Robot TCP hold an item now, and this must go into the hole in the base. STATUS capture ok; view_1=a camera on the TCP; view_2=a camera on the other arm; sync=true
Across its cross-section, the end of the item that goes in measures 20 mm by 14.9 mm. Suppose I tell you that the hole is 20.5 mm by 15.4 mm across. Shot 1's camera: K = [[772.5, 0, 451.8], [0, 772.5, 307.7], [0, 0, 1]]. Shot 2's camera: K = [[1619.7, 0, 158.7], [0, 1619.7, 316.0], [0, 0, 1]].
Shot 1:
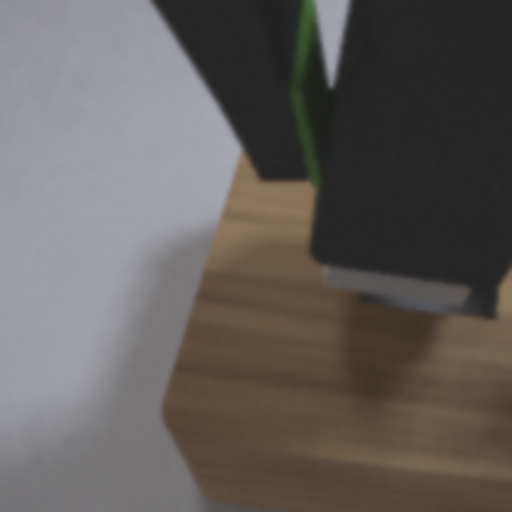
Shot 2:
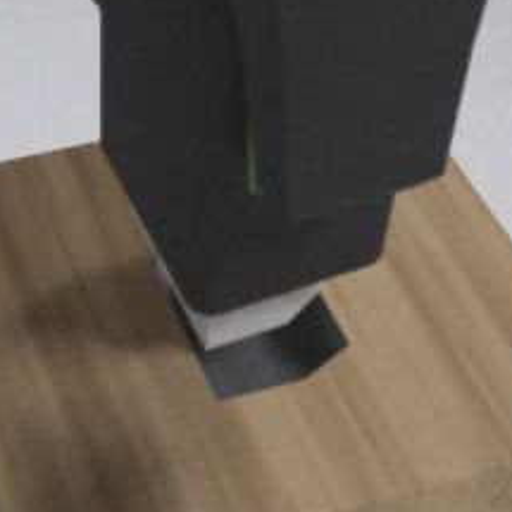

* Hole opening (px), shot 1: (433,267)
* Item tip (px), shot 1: (395,253)
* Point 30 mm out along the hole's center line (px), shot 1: (458,128)
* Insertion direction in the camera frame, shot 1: [-0.12, 0.51, 0.85]
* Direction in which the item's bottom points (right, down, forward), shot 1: [-0.27, 0.47, 0.84]
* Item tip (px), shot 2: (231,258)
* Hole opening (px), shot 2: (254,314)
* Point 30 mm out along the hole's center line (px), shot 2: (262,79)
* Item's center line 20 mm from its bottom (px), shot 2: (244,125)
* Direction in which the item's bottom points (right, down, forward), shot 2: [-0.03, 0.60, 0.80]
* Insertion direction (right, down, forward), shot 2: [0.02, 0.71, 0.70]
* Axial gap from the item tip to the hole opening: 2.9 mm
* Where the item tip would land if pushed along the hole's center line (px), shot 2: (231,278)
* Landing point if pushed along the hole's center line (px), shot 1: (394,264)

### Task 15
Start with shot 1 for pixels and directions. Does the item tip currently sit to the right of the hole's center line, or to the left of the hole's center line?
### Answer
Left

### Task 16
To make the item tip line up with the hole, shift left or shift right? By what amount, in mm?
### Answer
Right, 5.9 mm

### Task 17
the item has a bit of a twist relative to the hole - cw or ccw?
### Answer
ccw

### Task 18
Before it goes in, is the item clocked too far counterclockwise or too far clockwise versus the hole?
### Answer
counterclockwise

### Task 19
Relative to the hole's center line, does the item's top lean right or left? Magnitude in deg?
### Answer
Right, 8.8°

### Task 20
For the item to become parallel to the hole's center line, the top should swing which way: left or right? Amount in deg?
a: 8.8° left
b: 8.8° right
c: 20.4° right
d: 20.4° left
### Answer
a

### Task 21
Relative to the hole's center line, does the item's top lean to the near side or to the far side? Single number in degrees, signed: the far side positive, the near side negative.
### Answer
-0.3

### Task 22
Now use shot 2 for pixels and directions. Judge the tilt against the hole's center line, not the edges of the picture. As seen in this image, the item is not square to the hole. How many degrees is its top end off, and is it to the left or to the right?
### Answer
2.9 degrees, to the right

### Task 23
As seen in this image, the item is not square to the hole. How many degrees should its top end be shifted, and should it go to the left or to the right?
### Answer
2.9 degrees, to the left
